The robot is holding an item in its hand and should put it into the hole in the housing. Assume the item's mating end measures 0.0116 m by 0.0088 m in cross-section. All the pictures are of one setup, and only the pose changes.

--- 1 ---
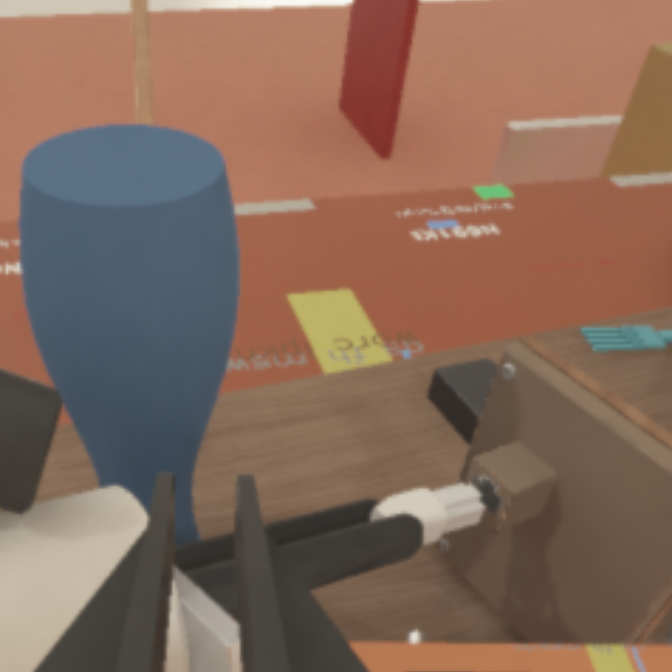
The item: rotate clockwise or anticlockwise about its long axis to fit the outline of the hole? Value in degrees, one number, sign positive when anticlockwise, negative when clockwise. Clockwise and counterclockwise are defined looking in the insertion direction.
0

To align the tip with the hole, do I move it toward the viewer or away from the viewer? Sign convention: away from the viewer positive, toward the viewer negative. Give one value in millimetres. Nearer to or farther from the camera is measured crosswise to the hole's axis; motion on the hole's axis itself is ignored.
-3

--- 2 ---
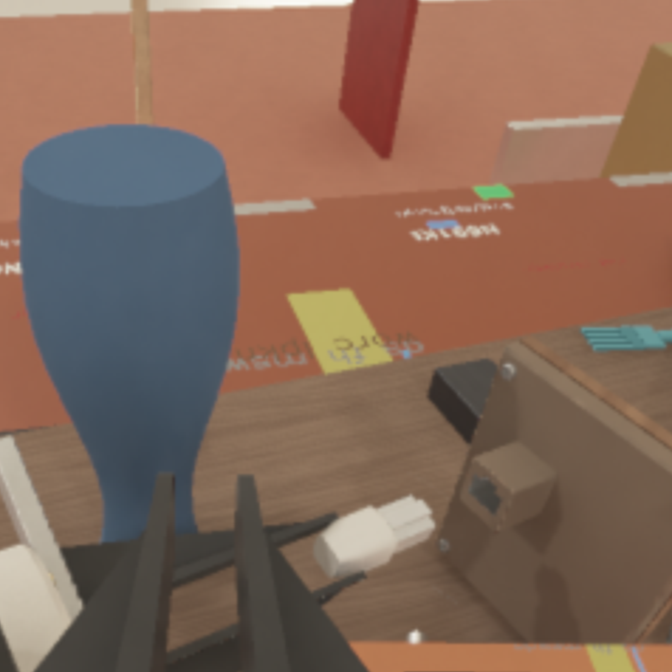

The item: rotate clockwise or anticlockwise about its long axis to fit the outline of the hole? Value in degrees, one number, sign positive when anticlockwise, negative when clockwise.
10

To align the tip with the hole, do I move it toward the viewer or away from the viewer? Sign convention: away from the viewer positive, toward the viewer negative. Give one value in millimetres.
6

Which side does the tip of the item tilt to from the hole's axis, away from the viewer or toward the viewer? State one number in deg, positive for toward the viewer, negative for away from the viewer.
-2

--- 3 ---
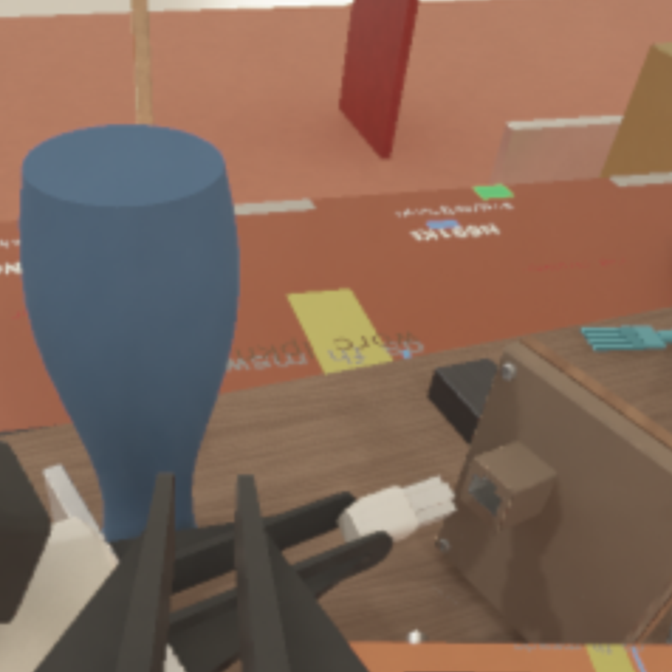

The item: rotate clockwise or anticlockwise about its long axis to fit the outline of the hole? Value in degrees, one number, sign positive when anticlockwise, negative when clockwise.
24

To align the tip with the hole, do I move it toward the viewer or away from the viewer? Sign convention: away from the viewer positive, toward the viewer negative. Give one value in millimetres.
-2

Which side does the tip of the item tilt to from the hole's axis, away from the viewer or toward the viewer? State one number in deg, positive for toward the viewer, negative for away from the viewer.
2

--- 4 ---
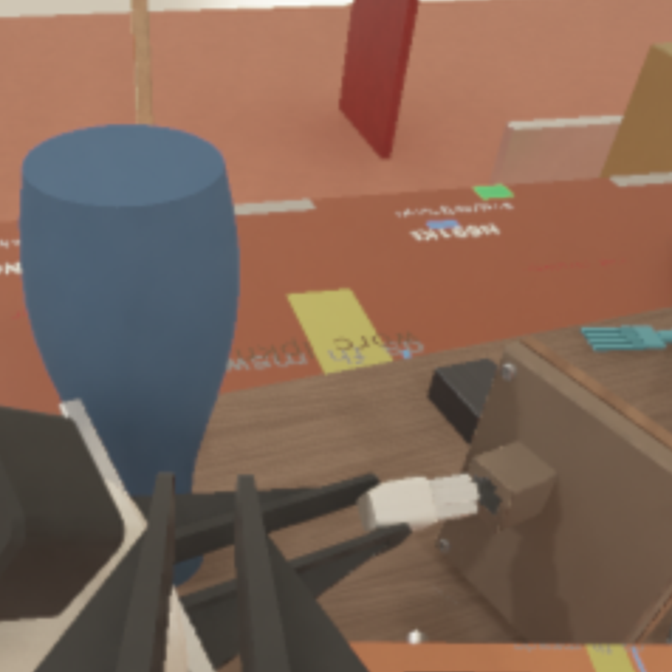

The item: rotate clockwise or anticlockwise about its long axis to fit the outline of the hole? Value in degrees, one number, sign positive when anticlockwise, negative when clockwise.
33

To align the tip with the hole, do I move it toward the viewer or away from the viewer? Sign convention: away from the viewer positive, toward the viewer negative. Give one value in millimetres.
4

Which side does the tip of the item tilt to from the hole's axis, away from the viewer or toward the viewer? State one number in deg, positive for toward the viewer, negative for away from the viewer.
4
